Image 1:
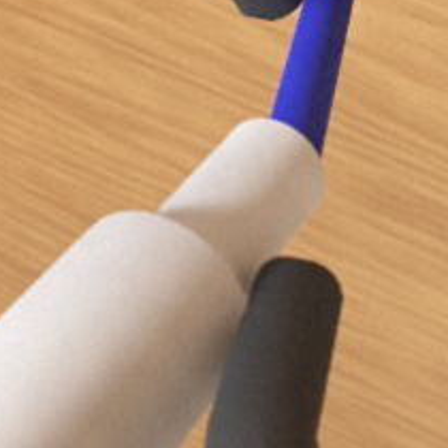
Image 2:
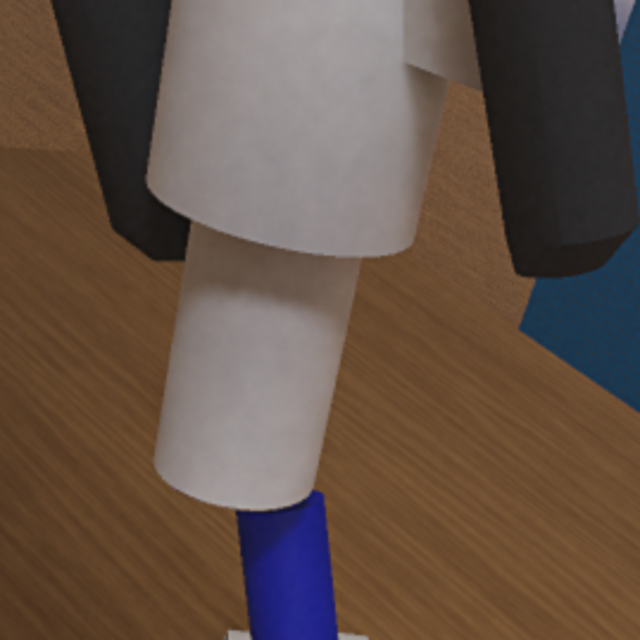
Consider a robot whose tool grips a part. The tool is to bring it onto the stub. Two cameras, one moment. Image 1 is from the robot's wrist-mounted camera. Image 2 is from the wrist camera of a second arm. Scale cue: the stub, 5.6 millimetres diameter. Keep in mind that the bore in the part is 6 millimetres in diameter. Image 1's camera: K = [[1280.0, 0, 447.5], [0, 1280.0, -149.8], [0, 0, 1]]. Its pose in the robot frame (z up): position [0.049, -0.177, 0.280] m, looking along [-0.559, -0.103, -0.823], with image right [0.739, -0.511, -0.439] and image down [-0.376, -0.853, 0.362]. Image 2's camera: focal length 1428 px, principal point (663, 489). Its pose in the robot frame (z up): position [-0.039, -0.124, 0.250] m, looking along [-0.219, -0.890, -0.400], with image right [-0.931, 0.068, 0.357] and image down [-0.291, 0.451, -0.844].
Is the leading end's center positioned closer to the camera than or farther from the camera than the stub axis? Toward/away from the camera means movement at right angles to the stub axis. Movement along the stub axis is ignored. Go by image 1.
closer

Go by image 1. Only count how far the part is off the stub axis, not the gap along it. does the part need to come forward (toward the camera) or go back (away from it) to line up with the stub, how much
back, 3.5 mm

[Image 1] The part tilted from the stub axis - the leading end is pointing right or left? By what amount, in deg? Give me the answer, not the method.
right, 19.1 degrees

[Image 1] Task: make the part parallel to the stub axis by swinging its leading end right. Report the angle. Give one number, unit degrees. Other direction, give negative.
-19.1

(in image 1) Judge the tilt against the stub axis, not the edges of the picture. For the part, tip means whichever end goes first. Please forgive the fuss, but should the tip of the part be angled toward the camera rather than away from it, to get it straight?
No

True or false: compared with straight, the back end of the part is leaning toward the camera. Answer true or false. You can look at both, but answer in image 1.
false
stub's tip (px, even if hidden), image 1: (284, 182)
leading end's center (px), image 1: (277, 165)
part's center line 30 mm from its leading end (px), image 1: (56, 422)
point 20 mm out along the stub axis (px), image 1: (244, 343)
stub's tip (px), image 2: (280, 500)
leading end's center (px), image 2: (234, 474)
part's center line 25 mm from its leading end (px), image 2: (309, 74)
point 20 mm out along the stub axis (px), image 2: (245, 183)
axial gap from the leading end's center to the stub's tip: 2.6 mm
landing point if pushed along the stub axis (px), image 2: (239, 515)
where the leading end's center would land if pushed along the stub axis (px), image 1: (282, 148)
